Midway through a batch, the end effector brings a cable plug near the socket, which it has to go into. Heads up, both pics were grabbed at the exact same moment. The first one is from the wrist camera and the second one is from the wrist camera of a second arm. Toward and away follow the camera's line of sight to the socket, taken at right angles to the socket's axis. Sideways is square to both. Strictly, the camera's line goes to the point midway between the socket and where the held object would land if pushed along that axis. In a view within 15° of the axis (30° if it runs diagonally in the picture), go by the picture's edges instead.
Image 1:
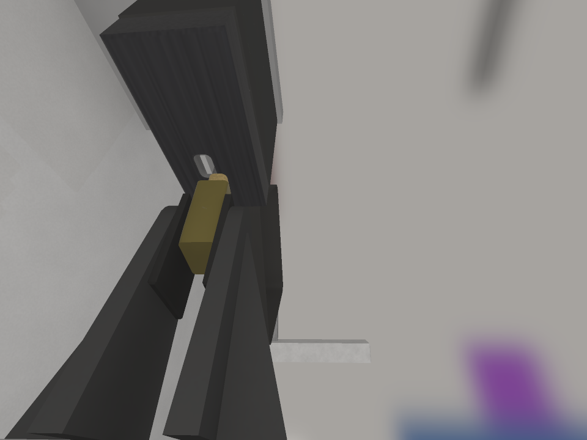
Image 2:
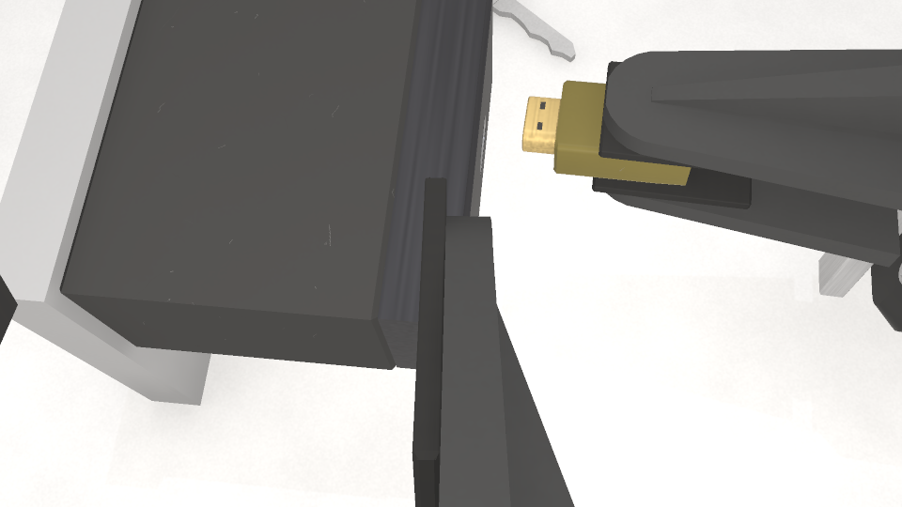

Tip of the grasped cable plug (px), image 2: (525, 123)
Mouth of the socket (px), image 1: (205, 166)
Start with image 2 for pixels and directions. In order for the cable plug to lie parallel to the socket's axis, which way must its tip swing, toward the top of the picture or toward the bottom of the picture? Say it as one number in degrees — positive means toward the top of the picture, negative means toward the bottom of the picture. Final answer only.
-1.3
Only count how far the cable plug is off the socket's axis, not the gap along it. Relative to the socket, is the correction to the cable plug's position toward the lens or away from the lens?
Away from the lens
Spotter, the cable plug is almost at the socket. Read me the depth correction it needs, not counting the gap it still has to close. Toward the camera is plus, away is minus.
-5.0 mm
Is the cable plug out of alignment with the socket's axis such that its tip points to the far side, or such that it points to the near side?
Far side
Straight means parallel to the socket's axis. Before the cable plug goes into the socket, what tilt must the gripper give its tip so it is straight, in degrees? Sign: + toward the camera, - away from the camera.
+4.3°
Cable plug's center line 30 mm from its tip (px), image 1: (204, 254)
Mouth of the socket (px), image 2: (482, 145)
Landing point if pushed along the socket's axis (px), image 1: (224, 169)
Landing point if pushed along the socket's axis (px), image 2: (483, 120)
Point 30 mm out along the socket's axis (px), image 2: (631, 155)
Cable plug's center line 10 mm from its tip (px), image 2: (576, 128)
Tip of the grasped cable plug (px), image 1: (220, 185)
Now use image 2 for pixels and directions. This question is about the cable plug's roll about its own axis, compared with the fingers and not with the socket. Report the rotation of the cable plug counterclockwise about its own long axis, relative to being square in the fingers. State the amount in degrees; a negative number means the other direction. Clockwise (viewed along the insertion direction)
+0.1
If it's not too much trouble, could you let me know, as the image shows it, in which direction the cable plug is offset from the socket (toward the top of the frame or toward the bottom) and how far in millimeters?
Toward the top of the frame, 4.9 mm
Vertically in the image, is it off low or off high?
High
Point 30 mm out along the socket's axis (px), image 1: (183, 231)
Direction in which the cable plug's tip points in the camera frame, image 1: [-0.02, -0.74, 0.67]
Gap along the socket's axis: 8.3 mm
